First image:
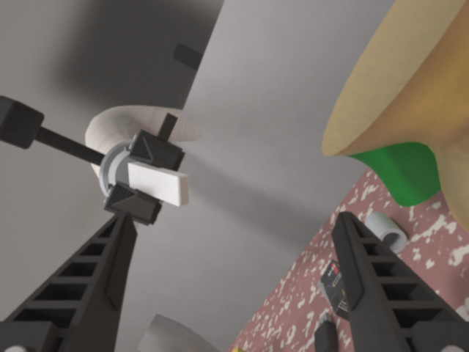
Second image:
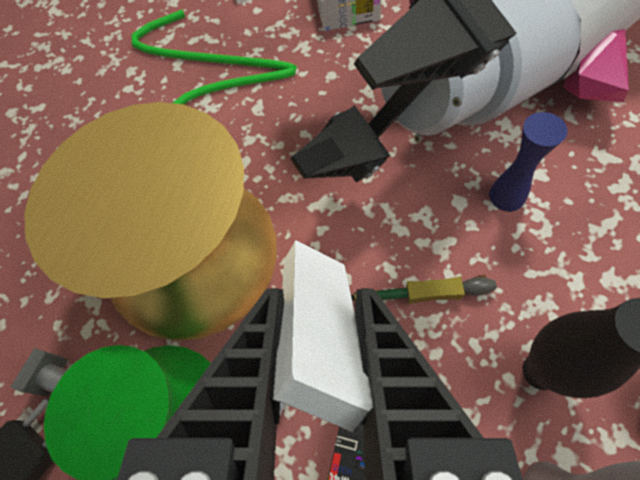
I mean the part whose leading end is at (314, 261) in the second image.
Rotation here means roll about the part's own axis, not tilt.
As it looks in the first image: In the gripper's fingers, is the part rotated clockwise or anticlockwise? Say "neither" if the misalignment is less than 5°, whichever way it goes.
Anticlockwise
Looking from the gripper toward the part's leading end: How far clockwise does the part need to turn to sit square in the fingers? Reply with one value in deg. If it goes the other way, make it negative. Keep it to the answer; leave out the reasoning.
-30
